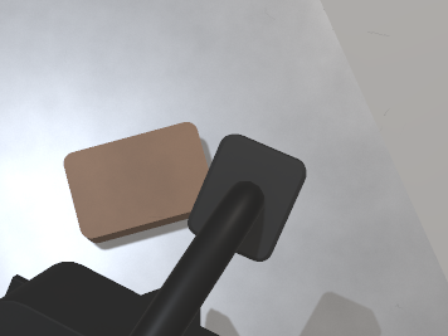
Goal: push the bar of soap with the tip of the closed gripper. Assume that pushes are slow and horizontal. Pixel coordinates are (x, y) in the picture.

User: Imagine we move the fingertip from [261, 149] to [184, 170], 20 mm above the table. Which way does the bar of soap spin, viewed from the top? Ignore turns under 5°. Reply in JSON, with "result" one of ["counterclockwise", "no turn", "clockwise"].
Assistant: {"result": "no turn"}

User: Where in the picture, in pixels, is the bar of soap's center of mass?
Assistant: [140, 183]

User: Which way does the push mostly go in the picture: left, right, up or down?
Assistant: left
